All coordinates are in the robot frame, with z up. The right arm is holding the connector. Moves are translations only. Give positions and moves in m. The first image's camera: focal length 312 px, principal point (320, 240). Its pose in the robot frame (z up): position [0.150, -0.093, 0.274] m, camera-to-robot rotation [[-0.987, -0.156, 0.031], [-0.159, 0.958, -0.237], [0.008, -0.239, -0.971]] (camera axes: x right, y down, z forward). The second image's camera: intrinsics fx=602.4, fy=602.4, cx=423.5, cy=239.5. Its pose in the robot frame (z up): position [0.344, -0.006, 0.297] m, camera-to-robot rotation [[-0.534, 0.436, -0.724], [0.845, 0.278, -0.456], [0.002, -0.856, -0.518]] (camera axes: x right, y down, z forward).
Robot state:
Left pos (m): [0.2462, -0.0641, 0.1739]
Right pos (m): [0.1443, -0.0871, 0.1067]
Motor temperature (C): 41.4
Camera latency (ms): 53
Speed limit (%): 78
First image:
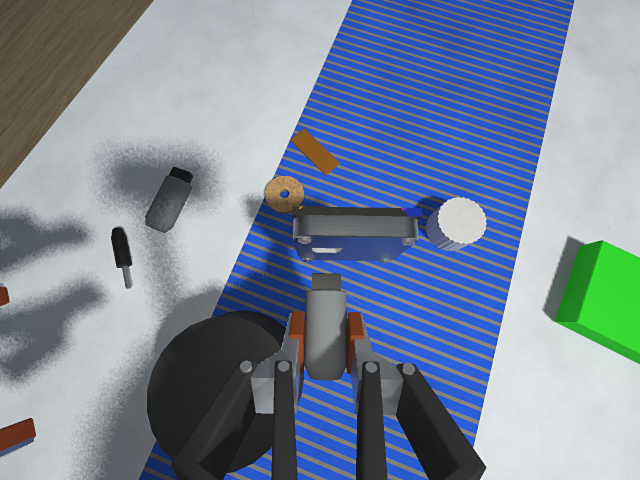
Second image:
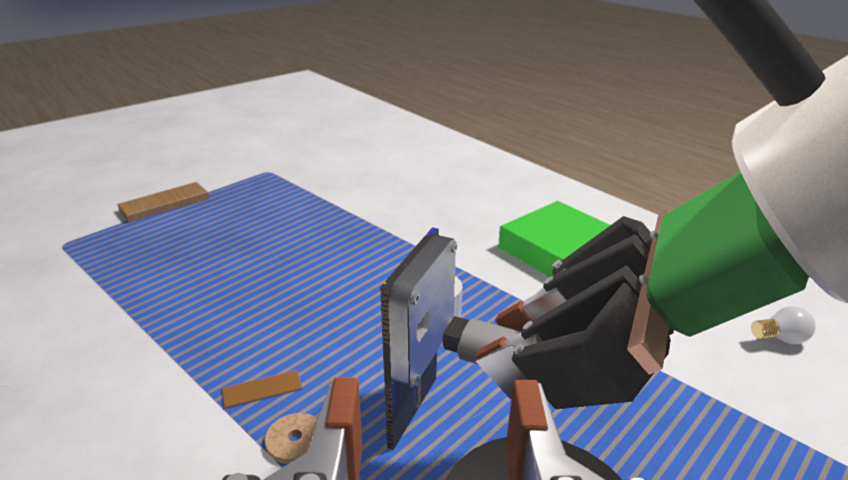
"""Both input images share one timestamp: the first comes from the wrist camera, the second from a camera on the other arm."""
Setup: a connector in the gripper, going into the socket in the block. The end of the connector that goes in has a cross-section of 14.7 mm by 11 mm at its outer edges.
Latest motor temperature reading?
41.4 C
